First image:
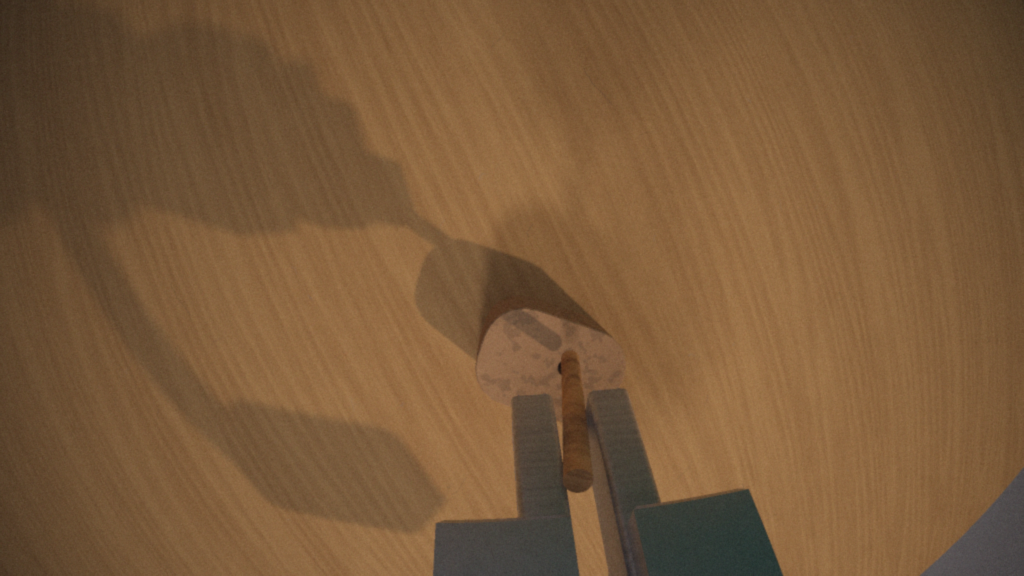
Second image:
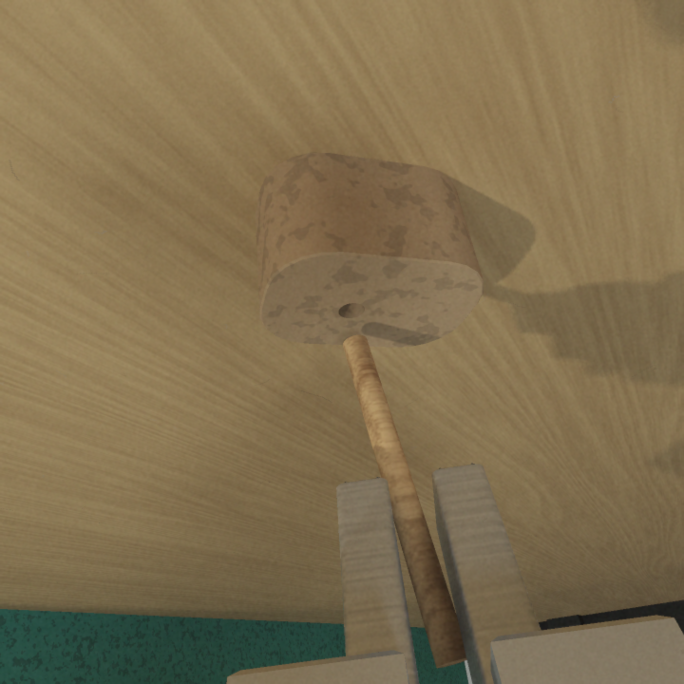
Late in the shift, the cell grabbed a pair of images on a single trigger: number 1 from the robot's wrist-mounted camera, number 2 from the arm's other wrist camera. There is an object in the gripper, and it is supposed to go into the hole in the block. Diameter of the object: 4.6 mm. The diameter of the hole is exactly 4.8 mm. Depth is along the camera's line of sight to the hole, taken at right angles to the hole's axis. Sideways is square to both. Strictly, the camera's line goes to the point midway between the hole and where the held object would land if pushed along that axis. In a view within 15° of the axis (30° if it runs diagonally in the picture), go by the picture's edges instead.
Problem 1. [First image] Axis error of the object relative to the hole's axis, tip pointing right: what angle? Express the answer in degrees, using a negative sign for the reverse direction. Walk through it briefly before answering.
Tip at [570, 358]
50 mm back along its center line: [577, 471]
If it were straight, that would be at [620, 447]
The difference has a component of 48.9 px left
At about 6.54 px/mm, that's 48.9 / 6.54 = 7.5 mm
Its tail end leans asin(7.5 / 50) = 9° that way, so its tip points right
Final answer: 9

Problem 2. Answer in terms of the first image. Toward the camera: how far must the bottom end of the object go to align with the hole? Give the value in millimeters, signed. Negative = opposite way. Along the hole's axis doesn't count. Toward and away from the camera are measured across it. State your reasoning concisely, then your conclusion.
The first image: tip at [570, 358], hole at [566, 367]
The second image: tip at [354, 342], hole at [351, 310]
Let g be the gap along the axis, d the offset away from the first image's camera, and s the offset to the right in the first image
s ≈ 1.9 mm
In the first image it looks -1.6 mm out along the axis: 0.33 g + 0.94 d - 0.02 s = -1.6
In the second image it looks 5.8 mm out along the axis: 0.83 g - 0.49 d + 0.25 s = 5.8
Solving: g = 4.5 mm, d = -3.2 mm
Final answer: -3.2

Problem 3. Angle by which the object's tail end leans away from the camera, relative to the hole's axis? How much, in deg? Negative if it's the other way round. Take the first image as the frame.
1

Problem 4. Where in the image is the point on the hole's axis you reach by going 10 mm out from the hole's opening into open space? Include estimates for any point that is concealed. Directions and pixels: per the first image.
[572, 379]

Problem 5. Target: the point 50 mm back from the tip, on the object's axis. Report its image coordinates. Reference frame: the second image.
[446, 641]

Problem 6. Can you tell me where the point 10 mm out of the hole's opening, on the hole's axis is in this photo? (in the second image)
[358, 358]

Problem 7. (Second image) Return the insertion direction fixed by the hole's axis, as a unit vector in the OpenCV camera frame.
[-0.11, -0.85, 0.51]

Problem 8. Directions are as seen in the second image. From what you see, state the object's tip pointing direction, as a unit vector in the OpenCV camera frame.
[-0.23, -0.78, 0.58]

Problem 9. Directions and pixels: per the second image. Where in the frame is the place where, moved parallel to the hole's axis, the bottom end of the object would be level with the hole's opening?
[352, 322]

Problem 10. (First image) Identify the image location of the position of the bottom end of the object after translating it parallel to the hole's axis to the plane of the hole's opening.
[567, 354]

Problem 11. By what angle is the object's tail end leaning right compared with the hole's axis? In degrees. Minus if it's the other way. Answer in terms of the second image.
7

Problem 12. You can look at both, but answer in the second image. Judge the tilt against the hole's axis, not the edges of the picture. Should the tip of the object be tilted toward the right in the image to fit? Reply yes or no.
yes

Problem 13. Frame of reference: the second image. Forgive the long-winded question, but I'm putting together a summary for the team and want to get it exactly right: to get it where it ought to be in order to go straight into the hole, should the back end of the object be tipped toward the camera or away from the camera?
Away

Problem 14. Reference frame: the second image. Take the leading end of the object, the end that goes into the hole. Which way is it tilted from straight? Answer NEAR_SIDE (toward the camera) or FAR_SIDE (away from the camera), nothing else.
FAR_SIDE
